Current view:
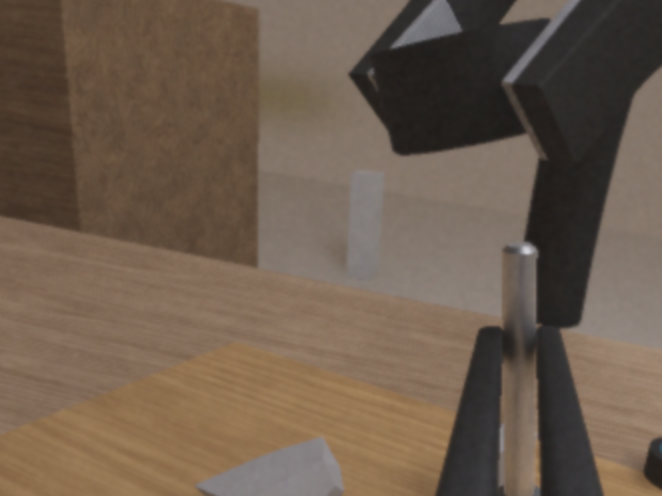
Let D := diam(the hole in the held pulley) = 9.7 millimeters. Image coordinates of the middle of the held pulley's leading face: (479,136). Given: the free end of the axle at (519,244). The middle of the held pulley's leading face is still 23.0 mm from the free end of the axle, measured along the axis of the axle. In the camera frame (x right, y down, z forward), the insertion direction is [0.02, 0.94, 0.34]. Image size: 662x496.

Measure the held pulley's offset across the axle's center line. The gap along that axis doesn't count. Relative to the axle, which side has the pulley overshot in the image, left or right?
Left
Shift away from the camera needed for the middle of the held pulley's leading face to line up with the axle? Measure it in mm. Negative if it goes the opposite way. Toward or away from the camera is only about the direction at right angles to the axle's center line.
2
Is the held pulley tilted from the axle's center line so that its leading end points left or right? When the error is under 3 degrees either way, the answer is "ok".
Right
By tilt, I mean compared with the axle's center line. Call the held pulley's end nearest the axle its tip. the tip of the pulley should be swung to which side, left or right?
left
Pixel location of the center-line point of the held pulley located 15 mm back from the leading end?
(464,59)
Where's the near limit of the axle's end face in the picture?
(519,247)
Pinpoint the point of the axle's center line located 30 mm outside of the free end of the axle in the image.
(519,100)
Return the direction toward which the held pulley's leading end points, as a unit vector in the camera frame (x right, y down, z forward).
[0.19, 0.92, 0.34]
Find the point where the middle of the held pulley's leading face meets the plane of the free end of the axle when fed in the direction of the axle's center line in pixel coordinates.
(481,247)
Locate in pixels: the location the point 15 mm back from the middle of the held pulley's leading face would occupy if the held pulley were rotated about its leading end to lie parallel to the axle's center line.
(477,58)
